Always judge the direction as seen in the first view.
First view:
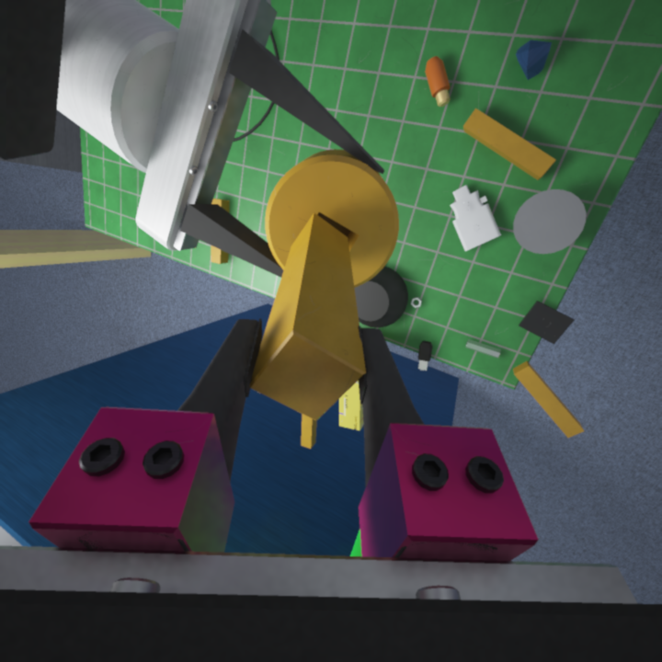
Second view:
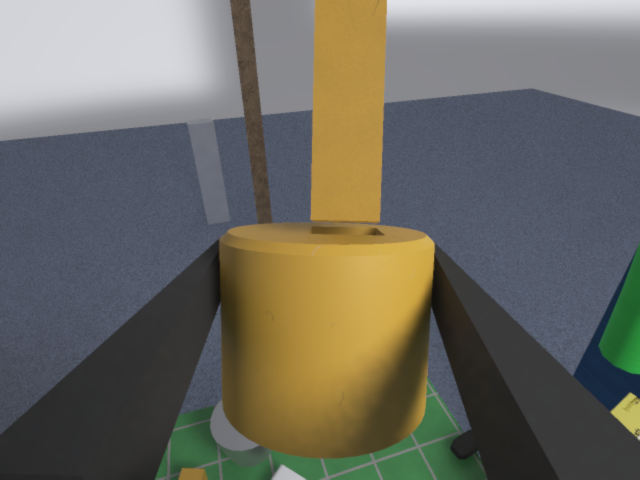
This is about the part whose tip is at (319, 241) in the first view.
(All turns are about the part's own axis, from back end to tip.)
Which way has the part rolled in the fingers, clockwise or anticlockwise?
clockwise
